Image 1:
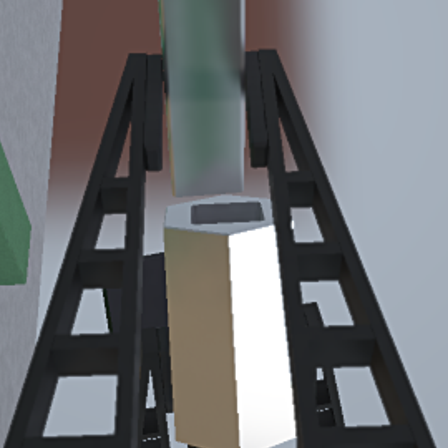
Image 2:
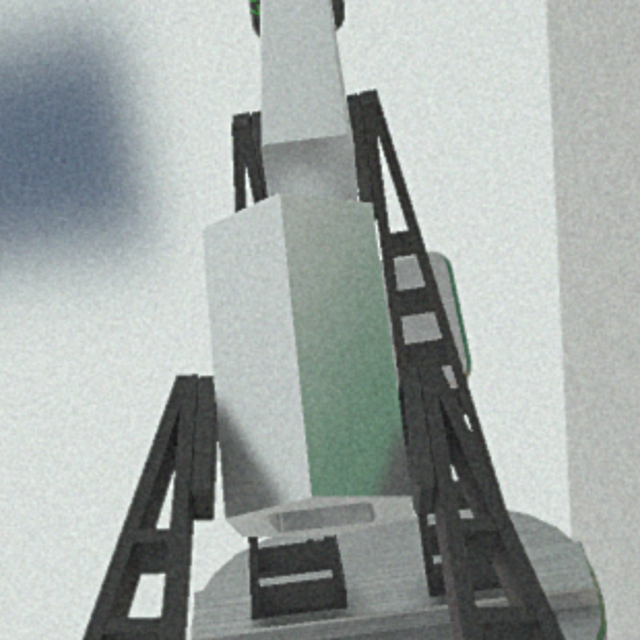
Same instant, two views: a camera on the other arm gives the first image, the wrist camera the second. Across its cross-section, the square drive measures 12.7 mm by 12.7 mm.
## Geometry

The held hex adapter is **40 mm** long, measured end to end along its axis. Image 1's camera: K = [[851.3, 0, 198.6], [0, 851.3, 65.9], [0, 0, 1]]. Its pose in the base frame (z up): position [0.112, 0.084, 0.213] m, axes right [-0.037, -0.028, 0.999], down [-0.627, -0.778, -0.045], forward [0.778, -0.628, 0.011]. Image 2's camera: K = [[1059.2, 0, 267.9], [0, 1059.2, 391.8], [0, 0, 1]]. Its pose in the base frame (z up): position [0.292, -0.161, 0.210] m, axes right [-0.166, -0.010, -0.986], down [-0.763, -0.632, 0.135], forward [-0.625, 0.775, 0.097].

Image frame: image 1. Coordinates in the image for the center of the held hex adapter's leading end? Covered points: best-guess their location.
(226, 212)
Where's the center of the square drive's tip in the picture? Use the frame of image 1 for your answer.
(205, 168)
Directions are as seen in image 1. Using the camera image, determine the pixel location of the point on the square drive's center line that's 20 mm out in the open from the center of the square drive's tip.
(208, 240)
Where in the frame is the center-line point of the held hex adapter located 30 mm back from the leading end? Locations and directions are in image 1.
(234, 369)
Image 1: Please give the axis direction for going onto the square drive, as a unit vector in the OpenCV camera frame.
[-0.03, -0.78, -0.63]
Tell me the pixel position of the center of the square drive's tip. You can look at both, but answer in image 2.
(311, 180)
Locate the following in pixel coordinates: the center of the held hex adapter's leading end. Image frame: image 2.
(292, 236)
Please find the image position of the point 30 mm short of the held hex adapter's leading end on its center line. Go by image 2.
(314, 445)
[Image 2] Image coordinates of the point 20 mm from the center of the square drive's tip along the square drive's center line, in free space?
(317, 256)
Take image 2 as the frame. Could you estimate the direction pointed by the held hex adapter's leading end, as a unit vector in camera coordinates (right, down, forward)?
[-0.09, -0.95, 0.31]
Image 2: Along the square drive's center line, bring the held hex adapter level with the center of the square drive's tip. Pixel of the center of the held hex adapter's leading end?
(291, 209)
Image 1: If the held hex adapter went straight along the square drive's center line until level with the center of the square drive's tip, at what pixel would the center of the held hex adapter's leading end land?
(226, 184)
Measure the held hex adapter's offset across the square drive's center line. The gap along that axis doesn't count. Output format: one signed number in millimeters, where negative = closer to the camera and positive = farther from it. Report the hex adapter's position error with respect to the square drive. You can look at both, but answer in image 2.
4
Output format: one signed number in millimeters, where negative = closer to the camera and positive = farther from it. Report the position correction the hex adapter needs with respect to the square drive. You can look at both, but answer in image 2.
-4
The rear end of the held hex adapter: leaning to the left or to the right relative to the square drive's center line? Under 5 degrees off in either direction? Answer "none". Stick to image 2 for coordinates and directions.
none
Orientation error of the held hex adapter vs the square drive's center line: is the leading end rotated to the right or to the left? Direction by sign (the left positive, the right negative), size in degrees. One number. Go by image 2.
2
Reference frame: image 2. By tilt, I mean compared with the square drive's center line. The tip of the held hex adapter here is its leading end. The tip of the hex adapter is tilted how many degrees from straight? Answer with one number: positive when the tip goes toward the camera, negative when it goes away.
+33°
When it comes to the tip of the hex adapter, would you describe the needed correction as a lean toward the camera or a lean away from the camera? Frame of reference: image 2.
Away
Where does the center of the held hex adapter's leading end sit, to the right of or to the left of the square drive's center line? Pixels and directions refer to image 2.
left
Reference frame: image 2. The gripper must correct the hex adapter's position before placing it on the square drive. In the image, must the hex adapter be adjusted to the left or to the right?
To the right
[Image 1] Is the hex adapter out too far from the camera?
No
